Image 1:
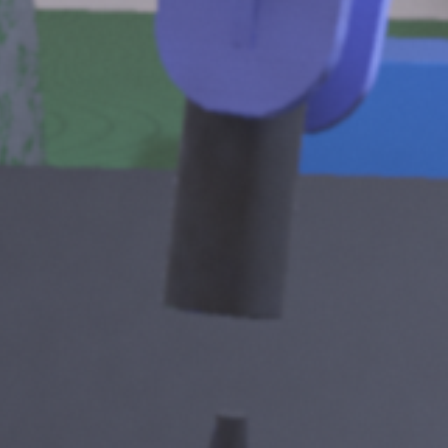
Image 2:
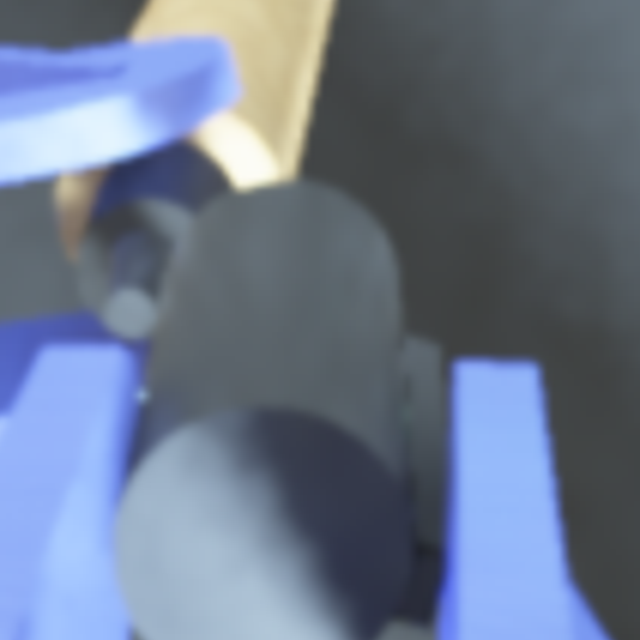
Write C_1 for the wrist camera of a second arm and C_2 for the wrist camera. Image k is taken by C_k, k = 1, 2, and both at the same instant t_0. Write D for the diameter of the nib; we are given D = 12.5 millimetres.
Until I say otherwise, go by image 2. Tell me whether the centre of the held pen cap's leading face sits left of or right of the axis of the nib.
right

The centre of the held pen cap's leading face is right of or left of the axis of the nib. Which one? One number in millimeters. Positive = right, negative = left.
10.1

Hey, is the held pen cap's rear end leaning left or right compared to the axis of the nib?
right

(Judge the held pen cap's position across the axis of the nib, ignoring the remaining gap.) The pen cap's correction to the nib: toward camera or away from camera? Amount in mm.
Away from camera, 9.0 mm.
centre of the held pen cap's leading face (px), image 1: x=221, y=312
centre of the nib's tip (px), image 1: x=232, y=413
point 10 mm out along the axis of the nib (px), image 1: x=240, y=331
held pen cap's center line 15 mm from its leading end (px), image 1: x=234, y=200
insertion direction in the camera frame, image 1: [-0.10, 1.00, -0.02]
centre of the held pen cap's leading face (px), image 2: x=282, y=288
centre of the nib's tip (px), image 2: x=130, y=313
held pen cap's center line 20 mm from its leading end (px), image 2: x=274, y=402
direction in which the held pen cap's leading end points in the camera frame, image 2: [-0.07, -0.14, 0.99]
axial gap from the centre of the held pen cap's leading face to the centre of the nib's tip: 10.9 mm
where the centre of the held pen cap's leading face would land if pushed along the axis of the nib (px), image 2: x=293, y=237
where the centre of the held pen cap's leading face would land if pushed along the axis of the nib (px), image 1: x=213, y=394

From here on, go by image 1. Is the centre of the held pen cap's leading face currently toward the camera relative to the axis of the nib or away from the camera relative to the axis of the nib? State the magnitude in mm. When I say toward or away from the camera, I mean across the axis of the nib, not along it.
13.3 mm away

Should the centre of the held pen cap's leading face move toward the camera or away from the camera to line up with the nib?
toward
